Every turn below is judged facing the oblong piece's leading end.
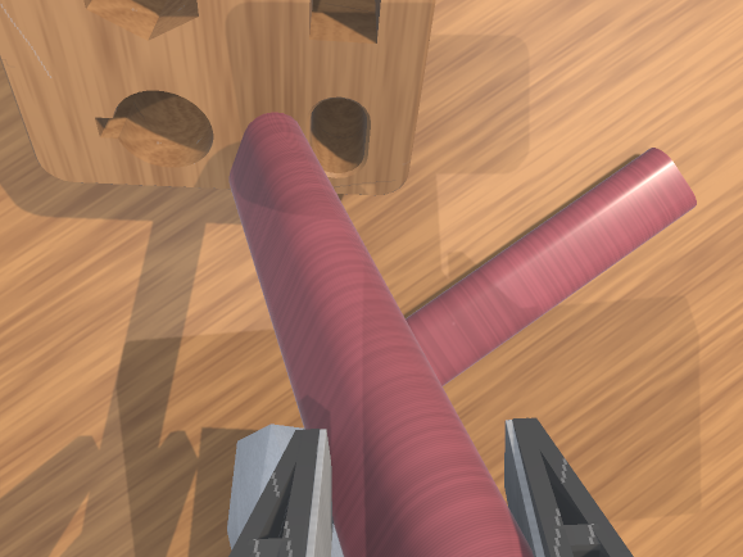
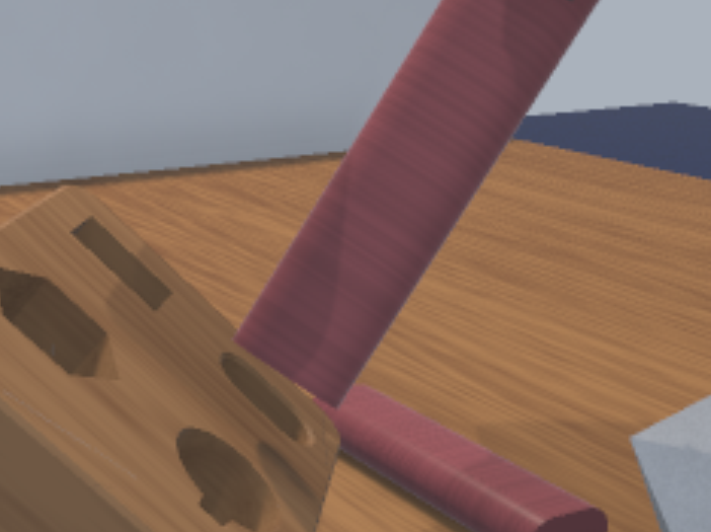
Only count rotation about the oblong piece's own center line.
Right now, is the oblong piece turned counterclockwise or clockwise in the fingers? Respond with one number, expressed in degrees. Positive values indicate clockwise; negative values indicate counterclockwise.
-29
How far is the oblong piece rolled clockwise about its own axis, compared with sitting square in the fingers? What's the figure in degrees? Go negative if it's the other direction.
-29
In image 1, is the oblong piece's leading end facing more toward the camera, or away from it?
away
